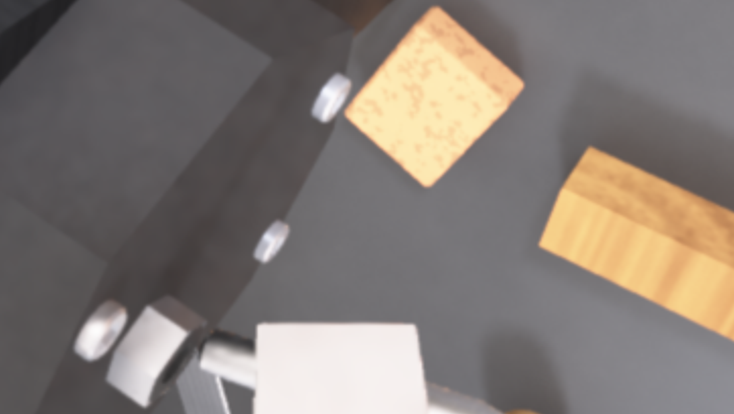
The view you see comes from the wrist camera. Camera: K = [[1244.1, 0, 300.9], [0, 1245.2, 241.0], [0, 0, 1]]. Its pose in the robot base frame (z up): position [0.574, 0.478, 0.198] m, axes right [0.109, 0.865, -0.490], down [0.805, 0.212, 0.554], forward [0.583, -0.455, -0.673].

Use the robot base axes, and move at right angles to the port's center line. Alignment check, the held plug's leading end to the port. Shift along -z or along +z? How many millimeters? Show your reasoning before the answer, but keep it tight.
Move down in the image ≈ 3.6 mm, along [0.52, -0.26, 0.81]
Move farther from the camera ≈ 0.0 mm, along [0.73, -0.36, -0.58]
z: 3.6 × 0.81 + 0.0 × -0.58 = 2.9 mm
Final answer: 2.9 mm +z
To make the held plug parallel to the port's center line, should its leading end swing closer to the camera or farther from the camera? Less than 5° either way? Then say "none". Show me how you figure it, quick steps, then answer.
If it were straight, the held plug would be seen about 80° from end-on
It's seen about 70° from end-on
Its tail end leans 80 - 70 = 10° closer to the camera, so its leading end points farther from the camera
Final answer: Closer
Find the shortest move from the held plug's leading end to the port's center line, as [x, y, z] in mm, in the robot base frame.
[1.9, -0.9, 2.9]
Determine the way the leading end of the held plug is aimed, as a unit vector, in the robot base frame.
[-0.16, -0.98, 0.09]
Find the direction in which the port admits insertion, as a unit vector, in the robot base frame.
[-0.44, -0.90, 0.00]
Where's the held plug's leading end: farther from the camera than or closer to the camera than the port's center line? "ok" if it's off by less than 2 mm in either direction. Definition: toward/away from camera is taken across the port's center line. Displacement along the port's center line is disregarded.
ok
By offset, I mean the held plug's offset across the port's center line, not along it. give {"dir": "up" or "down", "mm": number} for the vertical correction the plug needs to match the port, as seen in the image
{"dir": "down", "mm": 3.6}
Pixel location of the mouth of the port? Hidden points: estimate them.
(176,363)
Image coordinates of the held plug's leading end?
(205,347)
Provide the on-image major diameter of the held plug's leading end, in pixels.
32
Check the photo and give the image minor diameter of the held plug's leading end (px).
11
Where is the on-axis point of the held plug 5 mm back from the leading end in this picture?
(243,360)
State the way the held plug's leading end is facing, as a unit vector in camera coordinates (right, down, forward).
[-0.91, -0.29, 0.29]
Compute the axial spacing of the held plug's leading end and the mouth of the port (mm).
1.8
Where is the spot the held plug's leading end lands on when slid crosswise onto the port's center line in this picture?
(188,372)
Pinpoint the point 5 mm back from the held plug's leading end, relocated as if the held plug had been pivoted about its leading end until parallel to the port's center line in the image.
(239,370)
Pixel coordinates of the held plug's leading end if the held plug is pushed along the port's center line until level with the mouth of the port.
(193,339)
